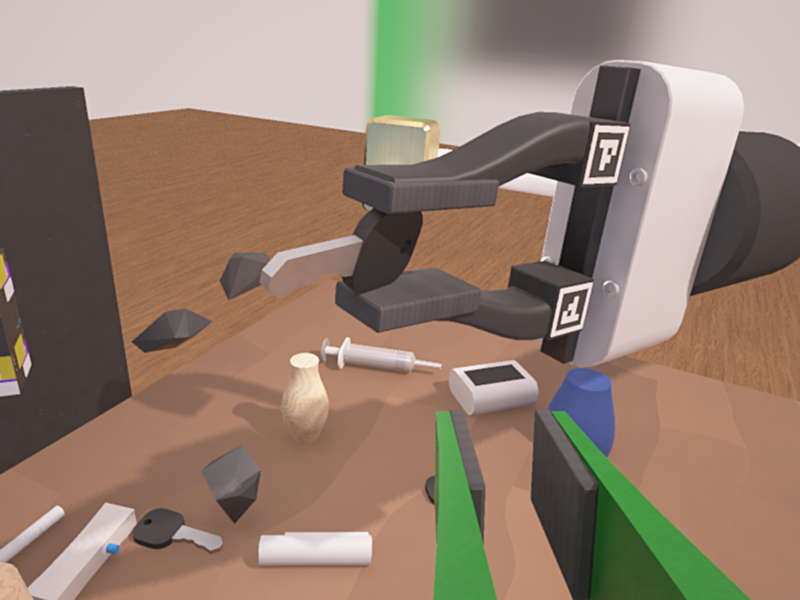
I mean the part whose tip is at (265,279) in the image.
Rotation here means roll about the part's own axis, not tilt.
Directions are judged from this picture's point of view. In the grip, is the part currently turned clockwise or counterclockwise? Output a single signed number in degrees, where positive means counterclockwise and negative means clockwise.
-15
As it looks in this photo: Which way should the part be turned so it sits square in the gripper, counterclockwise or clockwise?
Counterclockwise
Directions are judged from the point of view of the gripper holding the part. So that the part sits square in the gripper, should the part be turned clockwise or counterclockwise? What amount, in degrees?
15° clockwise
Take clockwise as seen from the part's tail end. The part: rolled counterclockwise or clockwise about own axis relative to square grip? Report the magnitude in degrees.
15° counterclockwise
